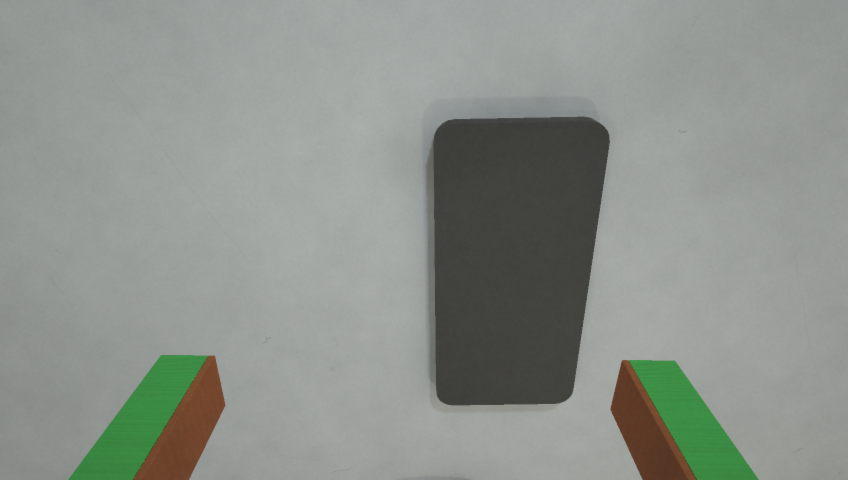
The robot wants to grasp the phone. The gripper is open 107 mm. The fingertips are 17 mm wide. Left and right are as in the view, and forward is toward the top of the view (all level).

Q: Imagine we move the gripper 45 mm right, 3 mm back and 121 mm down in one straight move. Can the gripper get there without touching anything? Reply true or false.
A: false

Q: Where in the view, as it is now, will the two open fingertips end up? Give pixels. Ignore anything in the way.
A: (404, 215) and (620, 218)

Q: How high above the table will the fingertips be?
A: -7 mm

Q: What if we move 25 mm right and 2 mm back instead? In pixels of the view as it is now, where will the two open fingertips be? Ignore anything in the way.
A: (314, 385) and (706, 389)

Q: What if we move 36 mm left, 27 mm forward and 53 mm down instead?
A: (159, 213) and (471, 217)
